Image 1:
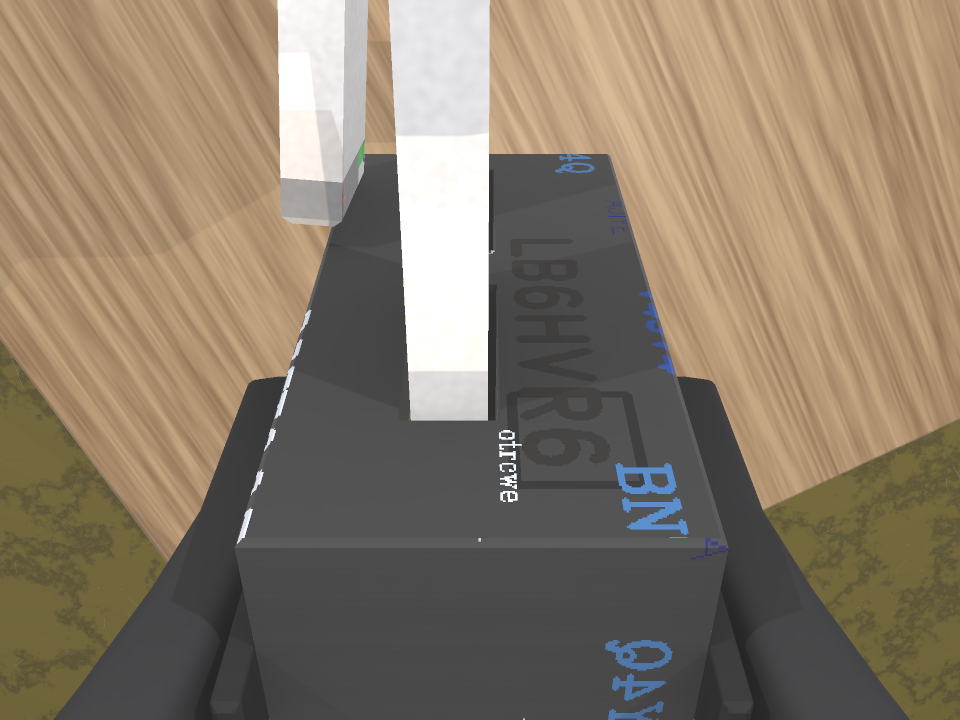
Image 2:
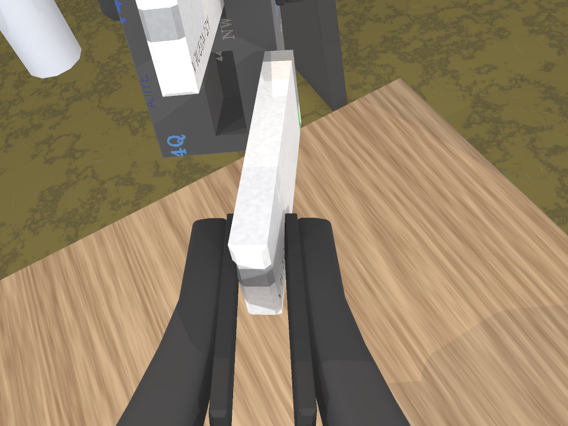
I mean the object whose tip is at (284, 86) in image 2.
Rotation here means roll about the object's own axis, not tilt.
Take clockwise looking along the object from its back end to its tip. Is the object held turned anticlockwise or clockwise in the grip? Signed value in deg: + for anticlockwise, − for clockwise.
8

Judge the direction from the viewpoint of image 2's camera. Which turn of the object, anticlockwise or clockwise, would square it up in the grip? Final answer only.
Clockwise
